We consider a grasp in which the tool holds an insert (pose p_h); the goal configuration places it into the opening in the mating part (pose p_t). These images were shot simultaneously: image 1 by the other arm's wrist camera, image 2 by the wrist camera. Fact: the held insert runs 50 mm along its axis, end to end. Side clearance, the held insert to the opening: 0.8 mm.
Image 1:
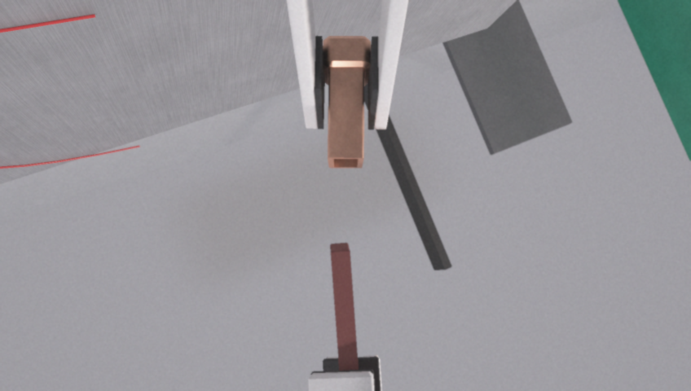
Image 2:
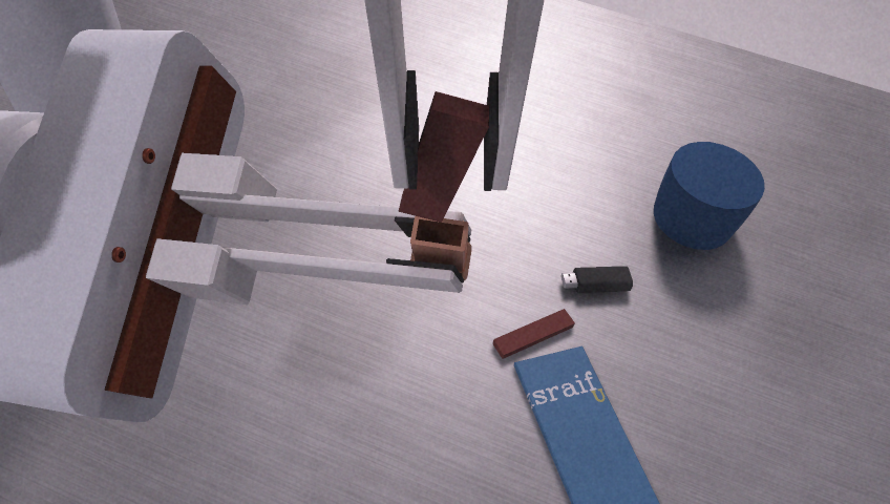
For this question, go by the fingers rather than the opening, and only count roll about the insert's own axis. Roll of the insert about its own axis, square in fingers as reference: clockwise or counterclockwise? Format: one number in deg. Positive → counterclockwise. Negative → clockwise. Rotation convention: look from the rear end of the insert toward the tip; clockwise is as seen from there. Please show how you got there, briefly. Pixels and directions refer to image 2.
Across its tip, its midline runs from (399, 203) to (443, 214)
Square in the fingers, that would run from (399, 207) to (443, 211)
So it's rolled about 10° clockwise
So: -10

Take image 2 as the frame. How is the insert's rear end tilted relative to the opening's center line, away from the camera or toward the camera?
away

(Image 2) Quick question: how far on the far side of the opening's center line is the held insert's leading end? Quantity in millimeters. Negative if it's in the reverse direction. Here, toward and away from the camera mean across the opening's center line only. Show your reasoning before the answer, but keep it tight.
Image 2: tip at (421, 209), opening at (439, 232)
Image 1: tip at (339, 246), opening at (345, 163)
Let g be the gap along the axis, d the offset away from image 2's camera, and s the offset to the right in image 2
s ≈ -4.3 mm
In image 2 it looks 6.2 mm out along the axis: 0.31 g + 0.95 d + 0.03 s = 6.2
In image 1 it looks 20.6 mm out along the axis: 0.99 g - 0.04 d + 0.16 s = 20.6
Solving: g = 21.5 mm, d = -0.4 mm
So: -0.4

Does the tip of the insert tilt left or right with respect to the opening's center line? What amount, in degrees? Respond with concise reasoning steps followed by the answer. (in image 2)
Tip at (421, 209)
50 mm back along its center line: (461, 109)
If it were straight, that would be at (410, 119)
The difference has a component of 52.3 px right
At about 5.29 px/mm, that's 52.3 / 5.29 = 9.9 mm
Its rear end leans asin(9.9 / 50) = 11° that way, so its tip points left
So: left, 11°
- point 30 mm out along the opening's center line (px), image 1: (344, 279)
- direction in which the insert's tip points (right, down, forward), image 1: [-0.07, -0.99, -0.07]
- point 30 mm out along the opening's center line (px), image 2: (437, 195)
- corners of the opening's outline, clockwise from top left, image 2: (419, 219), (463, 225), (460, 246), (415, 239)
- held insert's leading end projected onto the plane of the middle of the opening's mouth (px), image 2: (424, 234)
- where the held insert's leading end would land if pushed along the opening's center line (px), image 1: (340, 160)
